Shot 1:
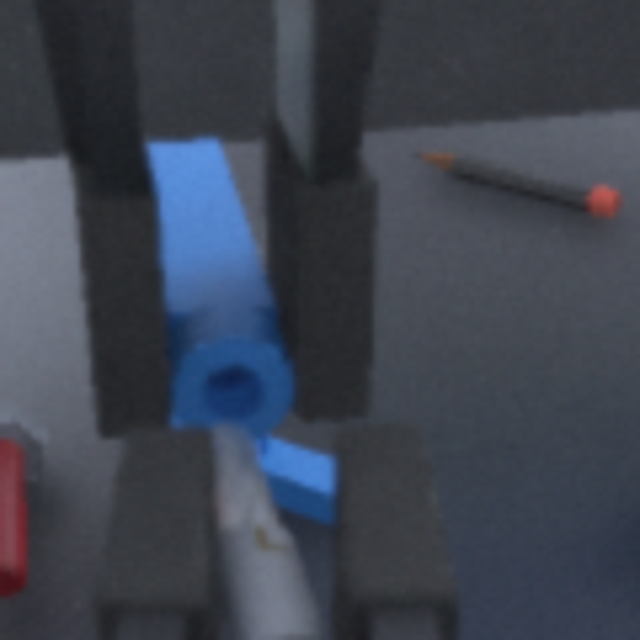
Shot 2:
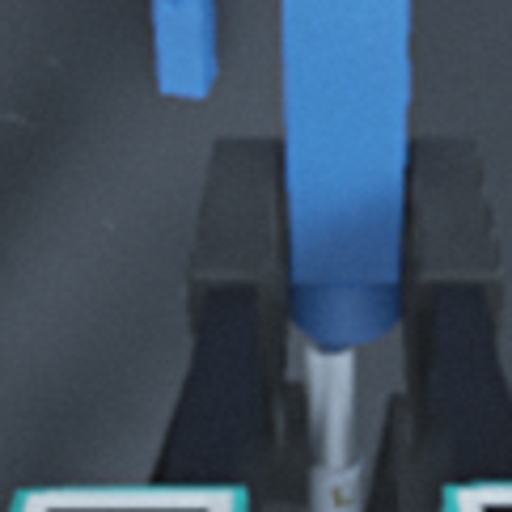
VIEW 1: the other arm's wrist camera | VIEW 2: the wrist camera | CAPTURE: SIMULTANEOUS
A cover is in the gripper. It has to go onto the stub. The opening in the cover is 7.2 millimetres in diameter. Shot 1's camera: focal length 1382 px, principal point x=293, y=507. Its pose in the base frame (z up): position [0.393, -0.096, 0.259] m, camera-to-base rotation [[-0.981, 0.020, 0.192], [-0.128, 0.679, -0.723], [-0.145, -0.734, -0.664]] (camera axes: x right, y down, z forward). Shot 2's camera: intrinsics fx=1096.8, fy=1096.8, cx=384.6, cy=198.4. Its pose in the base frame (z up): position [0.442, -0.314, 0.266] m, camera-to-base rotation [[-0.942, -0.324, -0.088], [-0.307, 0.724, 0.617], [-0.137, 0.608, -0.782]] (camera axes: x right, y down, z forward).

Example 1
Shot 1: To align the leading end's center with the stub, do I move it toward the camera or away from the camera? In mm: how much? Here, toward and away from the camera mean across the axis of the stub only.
Away, 2.7 mm
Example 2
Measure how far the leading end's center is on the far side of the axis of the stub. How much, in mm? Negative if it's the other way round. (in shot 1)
-2.7
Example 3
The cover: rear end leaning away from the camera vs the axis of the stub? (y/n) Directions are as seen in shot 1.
No
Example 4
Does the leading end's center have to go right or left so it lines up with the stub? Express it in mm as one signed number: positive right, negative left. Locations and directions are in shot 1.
-2.8
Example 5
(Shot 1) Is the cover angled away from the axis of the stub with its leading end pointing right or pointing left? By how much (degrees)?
Left, 1°
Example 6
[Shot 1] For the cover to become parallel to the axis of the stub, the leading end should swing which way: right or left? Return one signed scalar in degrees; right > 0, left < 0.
1
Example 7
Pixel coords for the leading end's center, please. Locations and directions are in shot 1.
x=233, y=393
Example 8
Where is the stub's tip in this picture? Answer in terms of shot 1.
x=223, y=446
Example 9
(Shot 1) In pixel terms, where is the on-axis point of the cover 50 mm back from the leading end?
x=188, y=221
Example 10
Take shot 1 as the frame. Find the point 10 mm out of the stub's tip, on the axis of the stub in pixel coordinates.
x=211, y=404
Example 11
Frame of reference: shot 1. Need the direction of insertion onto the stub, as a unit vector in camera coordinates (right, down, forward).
[0.18, 0.52, -0.83]
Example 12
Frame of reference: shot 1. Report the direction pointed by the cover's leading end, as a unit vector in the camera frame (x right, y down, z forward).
[0.16, 0.56, -0.81]
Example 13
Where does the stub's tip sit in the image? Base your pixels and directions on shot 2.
x=330, y=334
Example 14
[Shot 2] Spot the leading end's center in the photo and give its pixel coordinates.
x=345, y=310
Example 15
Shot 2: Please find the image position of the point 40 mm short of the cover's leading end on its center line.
x=345, y=14
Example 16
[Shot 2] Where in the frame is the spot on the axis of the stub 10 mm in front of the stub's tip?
x=328, y=270
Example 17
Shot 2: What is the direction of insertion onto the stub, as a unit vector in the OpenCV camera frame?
[0.00, 0.87, 0.49]
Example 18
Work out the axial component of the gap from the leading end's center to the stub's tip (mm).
6.1 mm
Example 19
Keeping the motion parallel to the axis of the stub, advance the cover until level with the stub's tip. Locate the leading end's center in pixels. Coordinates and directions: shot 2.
x=346, y=349
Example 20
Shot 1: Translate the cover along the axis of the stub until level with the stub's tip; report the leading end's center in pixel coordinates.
x=241, y=418
